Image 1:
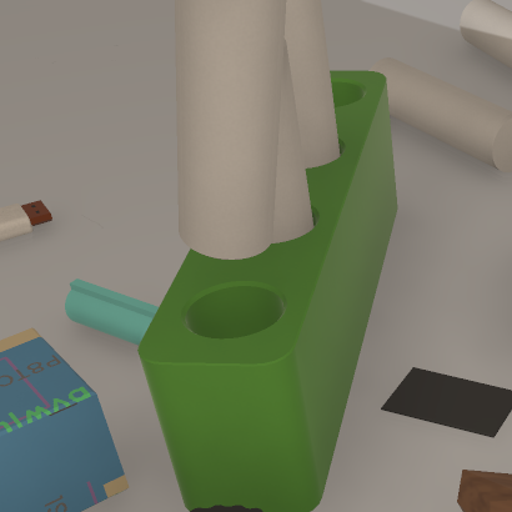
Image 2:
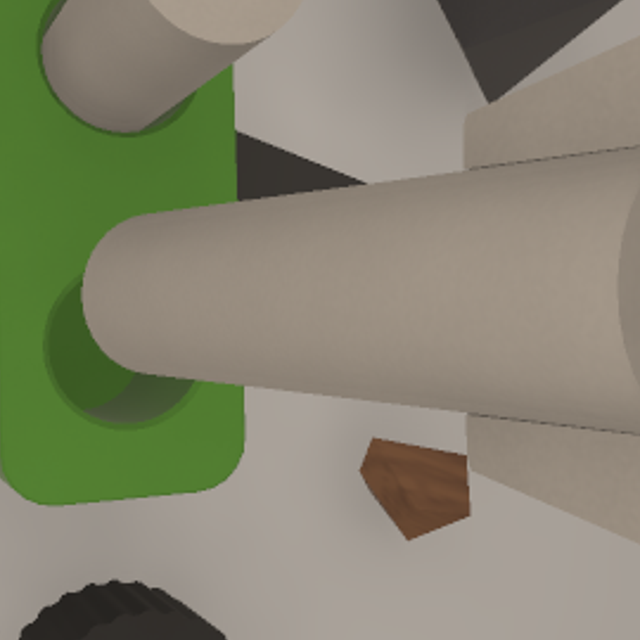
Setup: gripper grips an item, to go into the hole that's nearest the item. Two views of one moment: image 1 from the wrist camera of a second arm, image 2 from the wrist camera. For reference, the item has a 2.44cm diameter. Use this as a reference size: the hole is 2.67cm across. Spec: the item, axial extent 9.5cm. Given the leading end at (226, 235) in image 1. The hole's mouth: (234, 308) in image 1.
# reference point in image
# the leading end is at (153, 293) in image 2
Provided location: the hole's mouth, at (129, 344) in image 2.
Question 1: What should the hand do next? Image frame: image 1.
Swing the item's tail end 11° to the left and 7° further from the camera, pivoting on its leading end. Move the item 2.0 mm to the left and 7.4 mm nearer to the camera. Then push it straight in.
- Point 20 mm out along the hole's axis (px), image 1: (219, 243)
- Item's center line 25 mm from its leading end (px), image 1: (227, 150)
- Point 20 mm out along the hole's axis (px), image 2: (162, 343)
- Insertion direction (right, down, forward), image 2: [-0.40, 0.07, 0.91]
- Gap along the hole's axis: 18.0 mm
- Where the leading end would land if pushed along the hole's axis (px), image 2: (124, 298)
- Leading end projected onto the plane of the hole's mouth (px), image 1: (238, 293)
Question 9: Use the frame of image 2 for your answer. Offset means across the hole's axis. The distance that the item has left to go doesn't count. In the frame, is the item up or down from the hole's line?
It's up from the line in the frame.
